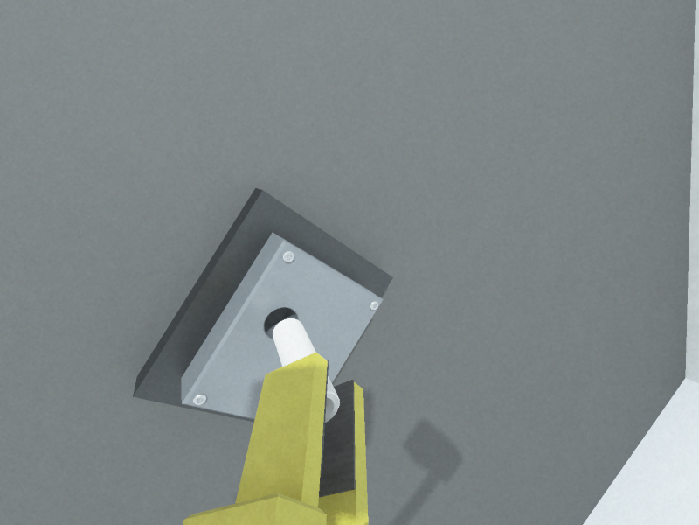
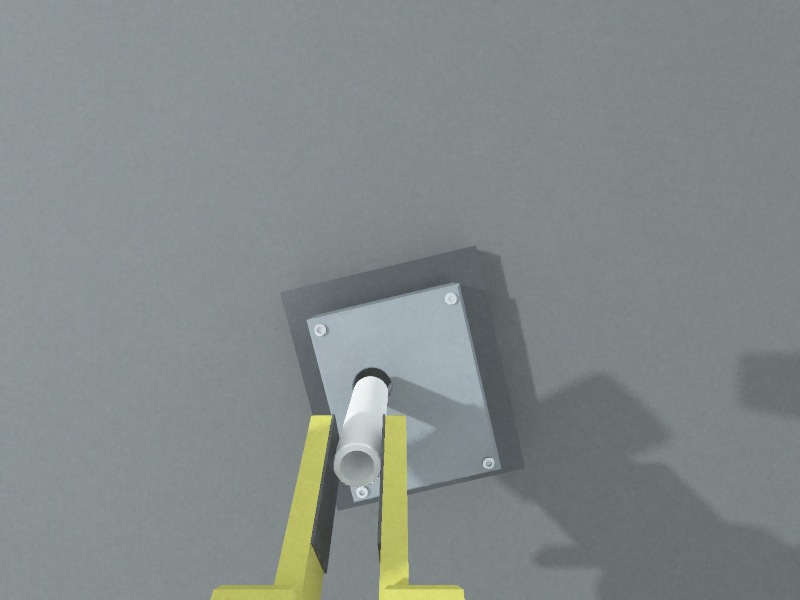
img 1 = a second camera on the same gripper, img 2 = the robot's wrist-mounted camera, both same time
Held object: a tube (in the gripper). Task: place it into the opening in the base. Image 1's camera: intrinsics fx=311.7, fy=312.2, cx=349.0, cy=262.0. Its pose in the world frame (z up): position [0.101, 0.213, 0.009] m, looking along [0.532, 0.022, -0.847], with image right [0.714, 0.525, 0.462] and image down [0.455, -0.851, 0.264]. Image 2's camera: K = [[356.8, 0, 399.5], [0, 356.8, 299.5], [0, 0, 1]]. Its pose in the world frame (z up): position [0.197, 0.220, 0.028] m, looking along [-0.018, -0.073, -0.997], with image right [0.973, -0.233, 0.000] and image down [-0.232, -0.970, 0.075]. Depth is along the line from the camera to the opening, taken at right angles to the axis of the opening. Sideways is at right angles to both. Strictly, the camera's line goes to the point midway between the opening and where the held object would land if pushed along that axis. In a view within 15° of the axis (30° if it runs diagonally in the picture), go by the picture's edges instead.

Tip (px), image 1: (288, 332)
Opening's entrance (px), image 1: (281, 324)
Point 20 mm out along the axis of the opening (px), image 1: (294, 344)
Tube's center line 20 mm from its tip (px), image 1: (298, 357)
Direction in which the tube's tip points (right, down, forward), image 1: [-0.39, -0.34, 0.86]
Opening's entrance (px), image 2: (372, 386)
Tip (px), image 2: (370, 392)
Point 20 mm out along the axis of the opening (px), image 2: (368, 402)
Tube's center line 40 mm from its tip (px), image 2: (360, 448)
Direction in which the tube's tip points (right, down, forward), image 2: [0.00, -0.18, 0.98]
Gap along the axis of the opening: 9.4 mm
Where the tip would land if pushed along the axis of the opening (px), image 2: (372, 385)
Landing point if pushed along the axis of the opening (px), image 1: (282, 323)
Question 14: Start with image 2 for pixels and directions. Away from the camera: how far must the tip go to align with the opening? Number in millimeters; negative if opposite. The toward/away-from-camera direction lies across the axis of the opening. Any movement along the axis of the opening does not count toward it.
0.5
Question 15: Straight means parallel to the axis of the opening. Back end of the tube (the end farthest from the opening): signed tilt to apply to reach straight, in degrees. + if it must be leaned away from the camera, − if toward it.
-6°
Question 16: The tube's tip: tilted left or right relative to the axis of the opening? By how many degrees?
Left, 1°
